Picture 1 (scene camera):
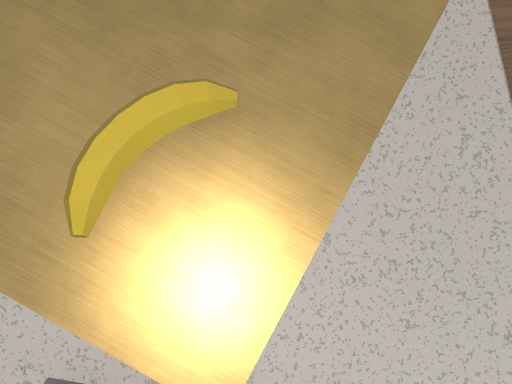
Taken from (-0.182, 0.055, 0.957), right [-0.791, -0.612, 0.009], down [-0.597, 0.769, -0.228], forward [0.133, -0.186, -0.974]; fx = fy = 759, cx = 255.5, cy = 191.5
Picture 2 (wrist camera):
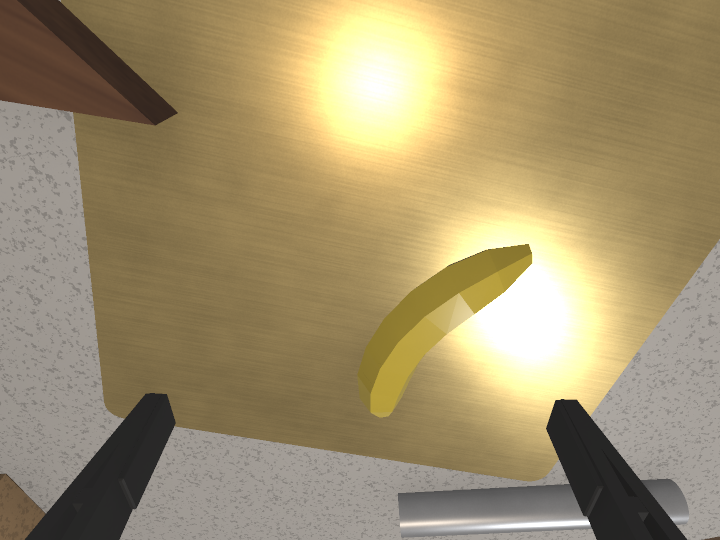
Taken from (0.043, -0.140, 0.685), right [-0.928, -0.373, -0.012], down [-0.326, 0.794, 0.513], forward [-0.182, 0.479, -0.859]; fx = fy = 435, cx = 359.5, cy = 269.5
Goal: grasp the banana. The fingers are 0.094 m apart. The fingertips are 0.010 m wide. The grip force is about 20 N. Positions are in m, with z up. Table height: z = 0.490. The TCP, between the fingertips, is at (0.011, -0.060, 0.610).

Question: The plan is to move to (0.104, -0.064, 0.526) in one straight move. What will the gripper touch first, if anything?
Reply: Nothing

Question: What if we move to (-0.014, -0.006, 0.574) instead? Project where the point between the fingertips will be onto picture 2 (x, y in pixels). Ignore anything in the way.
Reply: (370, 445)

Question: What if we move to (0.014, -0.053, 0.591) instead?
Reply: (343, 376)

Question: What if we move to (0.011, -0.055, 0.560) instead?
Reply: (356, 309)
